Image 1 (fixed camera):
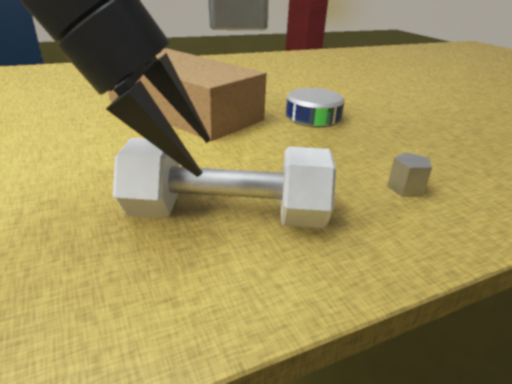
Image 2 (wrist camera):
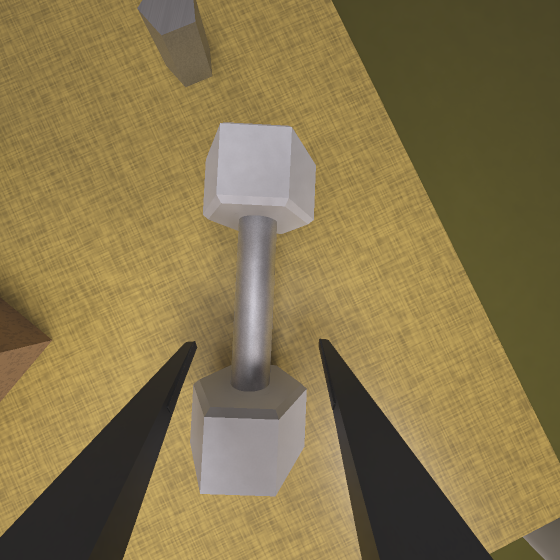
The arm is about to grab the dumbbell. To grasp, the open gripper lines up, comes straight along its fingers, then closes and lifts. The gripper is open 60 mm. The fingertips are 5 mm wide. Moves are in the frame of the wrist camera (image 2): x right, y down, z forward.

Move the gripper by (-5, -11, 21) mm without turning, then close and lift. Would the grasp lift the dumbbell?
No.
